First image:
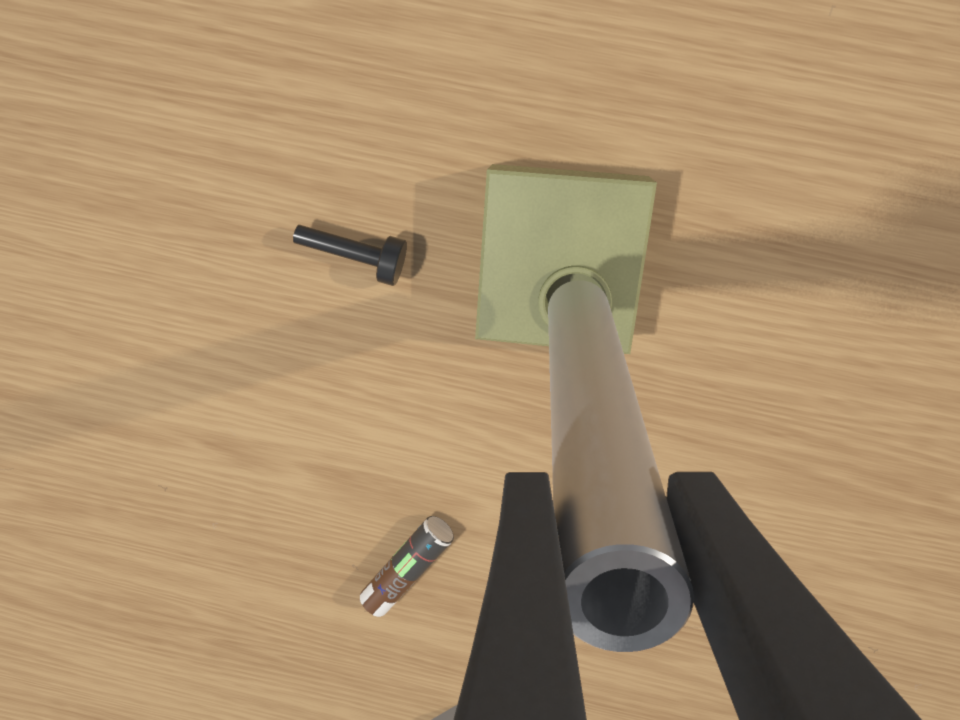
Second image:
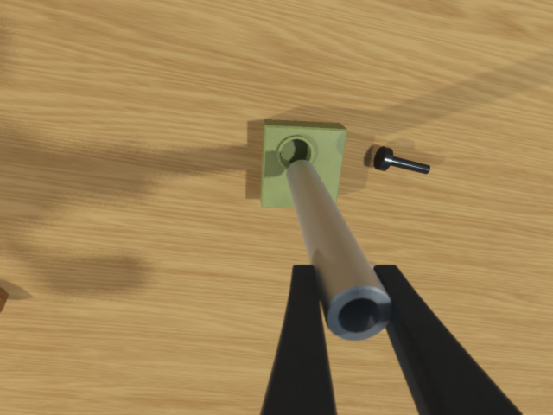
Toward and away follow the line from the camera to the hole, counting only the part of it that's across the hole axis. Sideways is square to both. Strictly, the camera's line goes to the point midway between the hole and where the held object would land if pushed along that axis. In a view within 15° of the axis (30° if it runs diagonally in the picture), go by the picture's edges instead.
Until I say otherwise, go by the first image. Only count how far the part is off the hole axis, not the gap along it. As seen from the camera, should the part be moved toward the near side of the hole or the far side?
far

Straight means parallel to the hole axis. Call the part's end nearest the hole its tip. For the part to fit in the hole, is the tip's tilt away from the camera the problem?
No

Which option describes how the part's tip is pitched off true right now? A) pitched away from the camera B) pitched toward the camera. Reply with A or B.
B

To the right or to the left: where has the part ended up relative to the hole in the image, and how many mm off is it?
To the right, 0.8 mm
